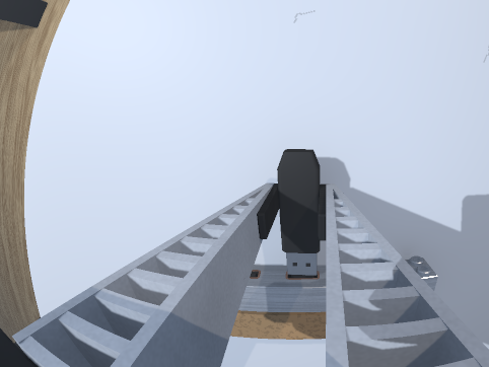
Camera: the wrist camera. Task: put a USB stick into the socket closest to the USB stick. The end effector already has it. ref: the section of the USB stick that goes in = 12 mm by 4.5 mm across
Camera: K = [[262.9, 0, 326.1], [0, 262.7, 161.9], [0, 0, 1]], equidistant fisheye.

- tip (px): (302, 272)
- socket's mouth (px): (302, 274)
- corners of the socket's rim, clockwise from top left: (288, 271), (317, 271), (317, 278), (287, 278)
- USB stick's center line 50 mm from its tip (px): (298, 154)
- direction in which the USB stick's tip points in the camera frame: [-0.01, 0.97, 0.25]
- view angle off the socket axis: 55 degrees
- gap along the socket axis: 2 mm
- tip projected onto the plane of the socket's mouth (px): (302, 274)
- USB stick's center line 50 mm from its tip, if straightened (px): (301, 152)
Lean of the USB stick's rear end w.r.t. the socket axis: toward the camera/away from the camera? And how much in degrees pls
toward, 4 degrees
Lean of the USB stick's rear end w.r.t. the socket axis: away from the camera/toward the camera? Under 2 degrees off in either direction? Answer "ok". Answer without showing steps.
toward
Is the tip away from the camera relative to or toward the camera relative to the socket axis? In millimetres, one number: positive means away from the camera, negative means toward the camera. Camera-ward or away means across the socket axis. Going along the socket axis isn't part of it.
0
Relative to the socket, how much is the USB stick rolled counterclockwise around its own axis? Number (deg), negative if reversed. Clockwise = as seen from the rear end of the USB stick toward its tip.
-5
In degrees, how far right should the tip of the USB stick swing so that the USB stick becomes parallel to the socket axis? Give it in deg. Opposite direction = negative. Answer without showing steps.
-1
